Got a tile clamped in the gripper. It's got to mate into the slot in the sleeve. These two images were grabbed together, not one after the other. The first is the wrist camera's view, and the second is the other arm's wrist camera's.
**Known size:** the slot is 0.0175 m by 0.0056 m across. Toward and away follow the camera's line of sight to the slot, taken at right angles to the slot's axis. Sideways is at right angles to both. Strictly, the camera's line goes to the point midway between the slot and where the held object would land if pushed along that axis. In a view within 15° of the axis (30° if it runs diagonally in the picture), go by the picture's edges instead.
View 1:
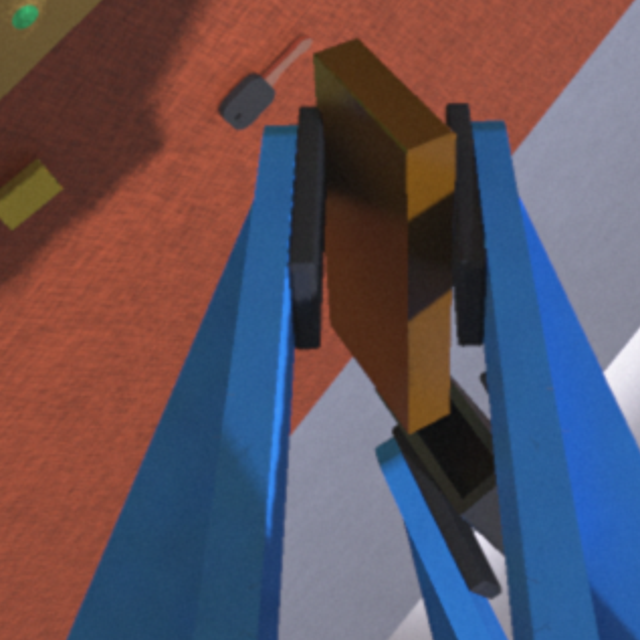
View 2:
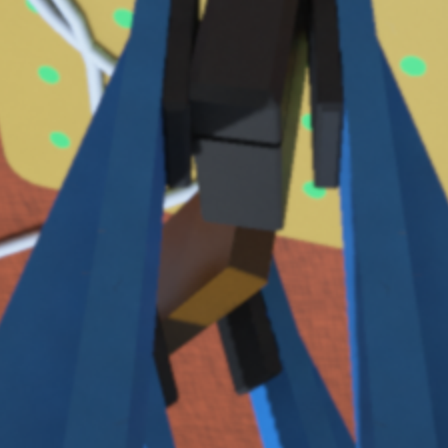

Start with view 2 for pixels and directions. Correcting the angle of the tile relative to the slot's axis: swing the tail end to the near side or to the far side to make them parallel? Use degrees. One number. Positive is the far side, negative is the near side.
-6
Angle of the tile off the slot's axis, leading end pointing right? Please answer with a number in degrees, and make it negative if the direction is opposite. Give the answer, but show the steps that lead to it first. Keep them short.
Leading end at x=261, y=204
30 mm back along its center line: x=169, y=285
If it were straight, that would be at x=267, y=308
The difference has a component of 96.5 px left
At about 7.55 px/mm, that's 96.5 / 7.55 = 12.8 mm
Its tail end leans asin(12.8 / 30) = 25° that way, so its leading end points right
=> 25
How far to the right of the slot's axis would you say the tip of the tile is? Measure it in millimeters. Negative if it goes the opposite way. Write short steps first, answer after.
Leading end at x=261, y=204, slot at x=257, y=135
Gap along the axis ≈ 15.9 mm
Pushed straight in, it lands at x=257, y=134
Its miss has a component of 0.3 px right
Scale that way ≈ 9.62 px/mm
Offset = 0.3 / 9.62 = 0.0 mm
=> 0.0
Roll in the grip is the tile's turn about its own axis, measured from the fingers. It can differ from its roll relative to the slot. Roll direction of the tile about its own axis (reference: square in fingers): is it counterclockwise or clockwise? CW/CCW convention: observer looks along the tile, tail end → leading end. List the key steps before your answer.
Across its leading end, its midline runs from x=242, y=196 to x=281, y=211
Square in the fingers, that would run from x=243, y=207 to x=280, y=200
So it's rolled about 30° counterclockwise
=> Counterclockwise
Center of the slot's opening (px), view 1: x=440, y=425
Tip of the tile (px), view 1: x=387, y=368
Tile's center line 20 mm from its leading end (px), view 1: x=384, y=235
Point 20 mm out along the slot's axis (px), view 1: x=372, y=353
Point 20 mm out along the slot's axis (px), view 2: x=262, y=221
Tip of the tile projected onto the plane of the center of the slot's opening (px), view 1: x=440, y=424
